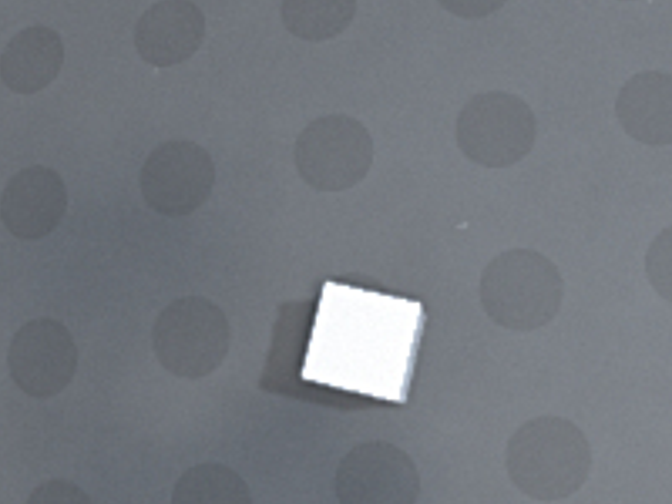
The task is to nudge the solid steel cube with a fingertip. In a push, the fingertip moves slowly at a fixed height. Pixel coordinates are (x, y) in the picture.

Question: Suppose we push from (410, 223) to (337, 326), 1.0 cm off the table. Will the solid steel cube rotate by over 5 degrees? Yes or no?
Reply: Yes
